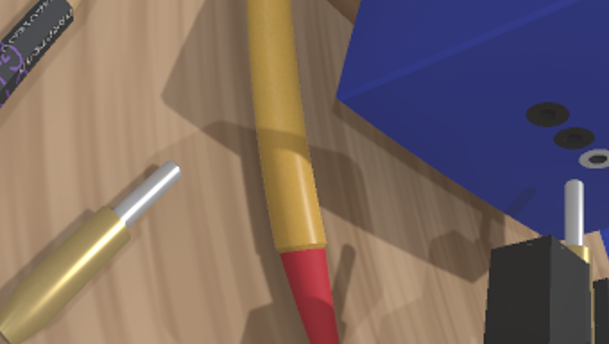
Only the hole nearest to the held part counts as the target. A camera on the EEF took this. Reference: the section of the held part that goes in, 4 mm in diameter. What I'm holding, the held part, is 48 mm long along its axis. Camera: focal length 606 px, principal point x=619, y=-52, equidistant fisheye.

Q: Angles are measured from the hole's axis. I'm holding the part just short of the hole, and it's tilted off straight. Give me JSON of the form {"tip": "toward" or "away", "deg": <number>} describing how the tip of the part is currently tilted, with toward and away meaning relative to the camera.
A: {"tip": "away", "deg": 6}
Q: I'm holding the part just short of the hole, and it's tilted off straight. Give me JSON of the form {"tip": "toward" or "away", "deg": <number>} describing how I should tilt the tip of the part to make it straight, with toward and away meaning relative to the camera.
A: {"tip": "toward", "deg": 6}
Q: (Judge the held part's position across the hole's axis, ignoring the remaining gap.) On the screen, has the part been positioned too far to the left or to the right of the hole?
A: It has been positioned too far to the left.
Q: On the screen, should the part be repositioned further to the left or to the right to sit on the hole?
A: It should be repositioned further to the right.
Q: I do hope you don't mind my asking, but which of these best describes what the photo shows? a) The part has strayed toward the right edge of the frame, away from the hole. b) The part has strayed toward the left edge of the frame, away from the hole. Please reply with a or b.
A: b
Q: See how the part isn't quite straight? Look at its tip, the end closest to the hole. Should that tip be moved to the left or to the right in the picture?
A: Left
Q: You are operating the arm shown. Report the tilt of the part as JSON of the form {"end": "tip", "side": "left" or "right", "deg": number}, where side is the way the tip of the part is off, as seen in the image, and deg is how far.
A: {"end": "tip", "side": "right", "deg": 3}
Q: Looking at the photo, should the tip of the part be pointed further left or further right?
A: It should be pointed further left.
